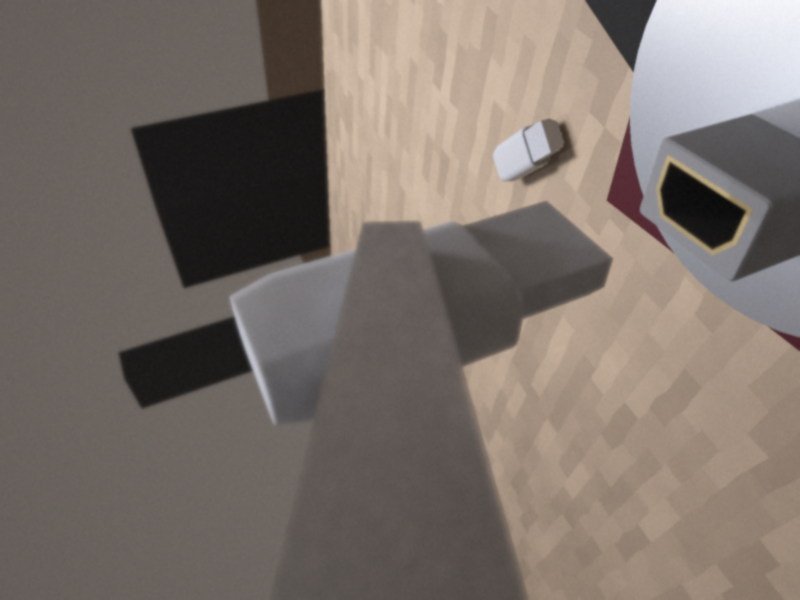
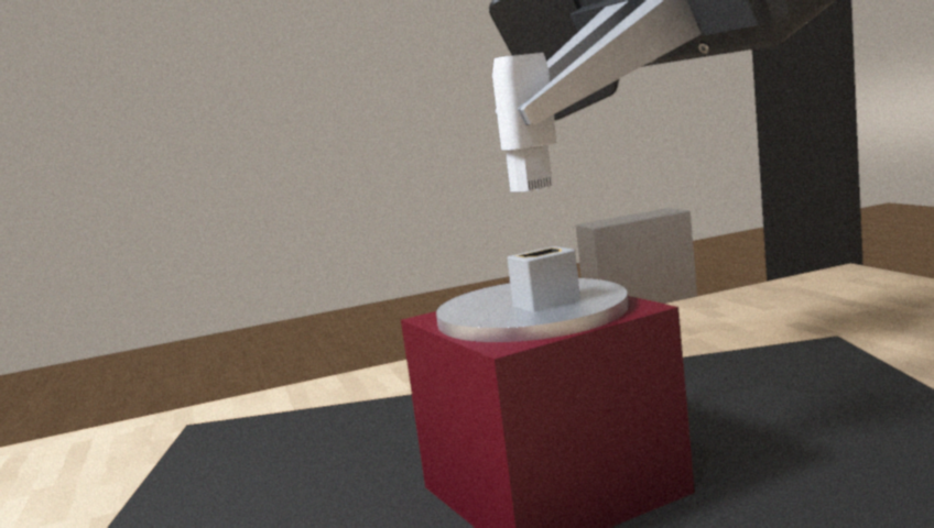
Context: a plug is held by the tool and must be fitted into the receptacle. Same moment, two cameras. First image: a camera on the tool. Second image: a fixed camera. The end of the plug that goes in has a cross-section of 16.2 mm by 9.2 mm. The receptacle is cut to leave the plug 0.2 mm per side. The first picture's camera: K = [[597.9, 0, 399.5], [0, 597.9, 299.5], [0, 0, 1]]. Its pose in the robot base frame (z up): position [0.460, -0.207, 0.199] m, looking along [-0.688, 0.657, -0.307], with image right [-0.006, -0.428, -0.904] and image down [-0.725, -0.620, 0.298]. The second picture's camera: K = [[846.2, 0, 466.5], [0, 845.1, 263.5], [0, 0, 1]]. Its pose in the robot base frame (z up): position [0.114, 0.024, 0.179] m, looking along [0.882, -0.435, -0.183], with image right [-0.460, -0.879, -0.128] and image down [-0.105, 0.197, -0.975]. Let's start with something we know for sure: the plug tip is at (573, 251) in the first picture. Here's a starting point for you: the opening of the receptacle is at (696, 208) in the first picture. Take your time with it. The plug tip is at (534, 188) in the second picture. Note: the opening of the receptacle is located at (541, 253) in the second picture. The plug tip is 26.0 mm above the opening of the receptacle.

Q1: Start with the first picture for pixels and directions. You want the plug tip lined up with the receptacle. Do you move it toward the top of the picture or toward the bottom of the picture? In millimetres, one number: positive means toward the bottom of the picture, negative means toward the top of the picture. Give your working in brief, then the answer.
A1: Tip at (573, 251), receptacle at (696, 208)
Gap along the axis ≈ 26.0 mm
Pushed straight in, it lands at (697, 209)
Its miss has a component of 1.0 px toward the bottom of the picture
Scale that way ≈ 5.84 px/mm
Offset = 1.0 / 5.84 = 0.2 mm
Answer: -0.2
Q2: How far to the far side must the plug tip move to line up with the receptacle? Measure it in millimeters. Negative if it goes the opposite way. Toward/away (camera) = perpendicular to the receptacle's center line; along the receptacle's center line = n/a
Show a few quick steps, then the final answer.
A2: The first picture: tip at (573, 251), receptacle at (696, 208)
The second picture: tip at (534, 188), receptacle at (541, 253)
Let g be the gap along the axis, d the offset away from the first picture's camera, and s the offset downward in the first picture
s ≈ 0.2 mm
In the first picture it looks 18.2 mm out along the axis: 0.7 g + 0.71 d = 18.2
In the second picture it looks 25.6 mm out along the axis: 0.98 g - 0.18 d - 0.04 s = 25.6
Solving: g = 26.1 mm, d = -0.1 mm
Answer: 0.1
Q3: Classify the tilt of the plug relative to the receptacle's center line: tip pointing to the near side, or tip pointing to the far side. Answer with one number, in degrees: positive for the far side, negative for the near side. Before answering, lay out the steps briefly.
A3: If it were straight, the plug would be seen about 55° from end-on
It's seen about 55° from end-on
Its tail end leans 55 - 55 = 0°
Answer: 0
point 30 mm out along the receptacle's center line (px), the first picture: (551, 257)
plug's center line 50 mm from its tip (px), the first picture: (265, 354)
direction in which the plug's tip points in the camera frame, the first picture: [0.90, -0.30, 0.31]
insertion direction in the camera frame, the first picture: [0.90, -0.30, 0.31]
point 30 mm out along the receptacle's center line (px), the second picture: (532, 179)
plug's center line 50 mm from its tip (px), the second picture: (519, 60)
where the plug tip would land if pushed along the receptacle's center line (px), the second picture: (541, 252)
